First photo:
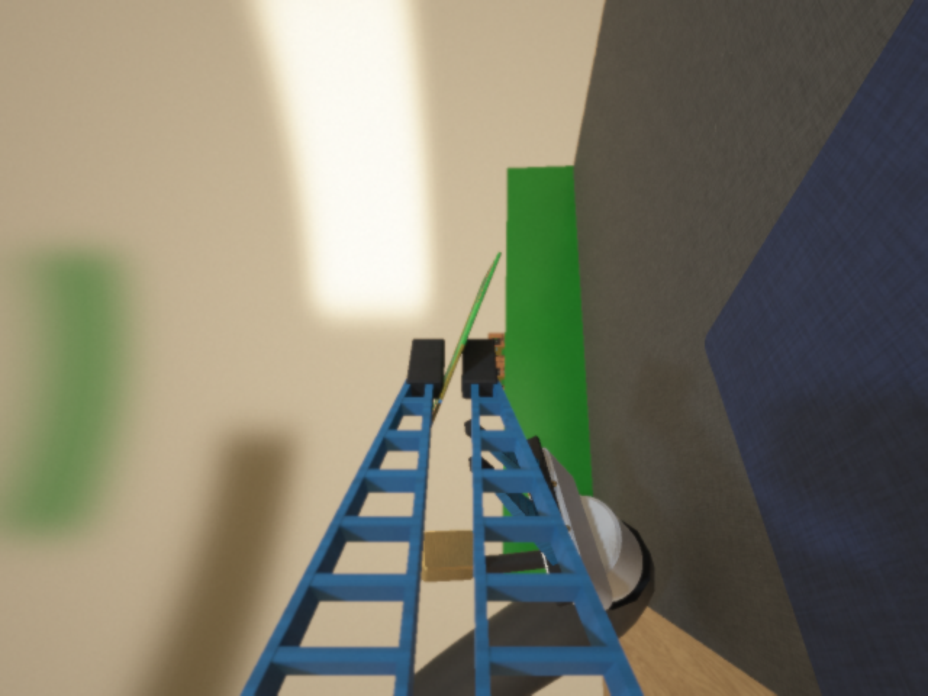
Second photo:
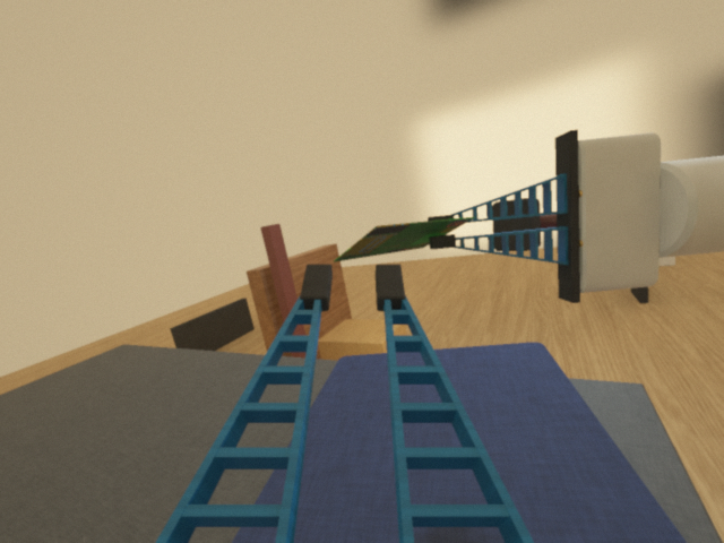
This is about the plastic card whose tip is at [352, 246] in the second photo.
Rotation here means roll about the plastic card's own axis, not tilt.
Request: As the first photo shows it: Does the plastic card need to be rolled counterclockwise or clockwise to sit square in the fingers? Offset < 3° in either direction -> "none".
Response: counterclockwise

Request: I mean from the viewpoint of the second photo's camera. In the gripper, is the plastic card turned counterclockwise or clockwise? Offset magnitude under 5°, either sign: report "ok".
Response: counterclockwise
